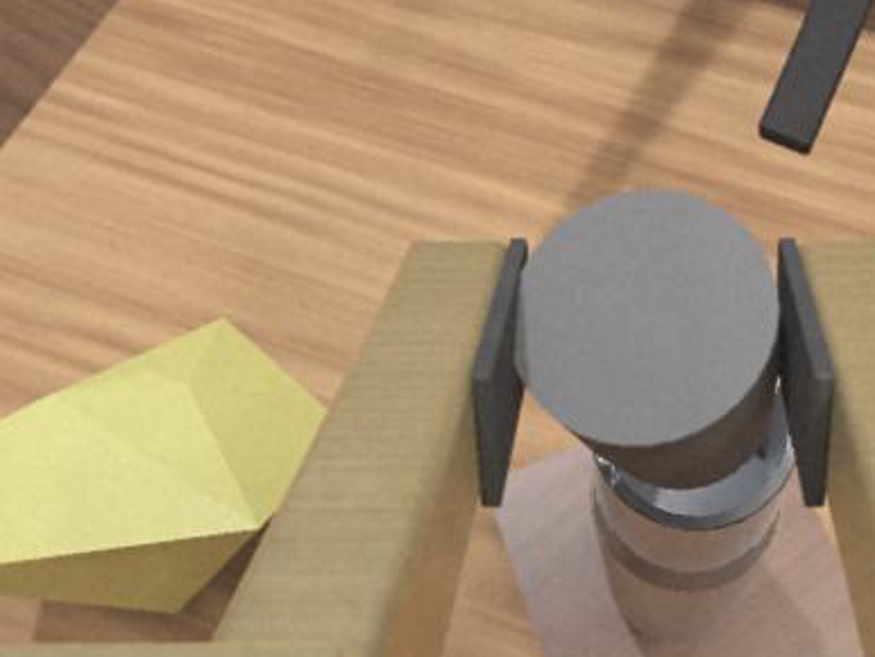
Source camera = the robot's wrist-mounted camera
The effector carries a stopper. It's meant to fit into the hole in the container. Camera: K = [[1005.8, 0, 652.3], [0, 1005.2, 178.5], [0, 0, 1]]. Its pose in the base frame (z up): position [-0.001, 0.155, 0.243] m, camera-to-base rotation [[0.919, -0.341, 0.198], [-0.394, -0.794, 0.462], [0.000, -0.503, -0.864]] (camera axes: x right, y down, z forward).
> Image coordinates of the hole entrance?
(695, 419)

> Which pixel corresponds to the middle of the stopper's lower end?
(682, 398)

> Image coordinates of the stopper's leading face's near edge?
(673, 490)

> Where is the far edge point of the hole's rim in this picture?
(704, 332)

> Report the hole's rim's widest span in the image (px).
188 px

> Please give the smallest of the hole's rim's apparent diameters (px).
182 px

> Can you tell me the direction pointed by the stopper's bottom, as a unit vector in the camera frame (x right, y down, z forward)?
[0.17, 0.49, 0.86]

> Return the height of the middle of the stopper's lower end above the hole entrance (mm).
14.5 mm

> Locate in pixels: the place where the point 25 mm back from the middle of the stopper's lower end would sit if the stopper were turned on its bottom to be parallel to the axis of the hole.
(689, 313)

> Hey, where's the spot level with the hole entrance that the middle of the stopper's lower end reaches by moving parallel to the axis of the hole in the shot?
(679, 434)

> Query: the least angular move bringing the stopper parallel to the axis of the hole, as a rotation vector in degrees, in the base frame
[3, 9, 0]

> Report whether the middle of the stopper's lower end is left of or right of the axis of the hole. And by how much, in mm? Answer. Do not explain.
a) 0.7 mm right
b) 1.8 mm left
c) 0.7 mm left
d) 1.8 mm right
b

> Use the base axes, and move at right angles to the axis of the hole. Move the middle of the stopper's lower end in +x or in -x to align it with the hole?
+x

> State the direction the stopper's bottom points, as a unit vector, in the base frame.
[0.16, -0.06, -0.99]

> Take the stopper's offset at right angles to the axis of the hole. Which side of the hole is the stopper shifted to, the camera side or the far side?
The camera side, 2.1 mm.

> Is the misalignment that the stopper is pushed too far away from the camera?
No

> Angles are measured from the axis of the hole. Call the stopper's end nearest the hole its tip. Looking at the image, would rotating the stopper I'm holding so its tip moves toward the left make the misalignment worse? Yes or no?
No

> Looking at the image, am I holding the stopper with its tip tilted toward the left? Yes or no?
No
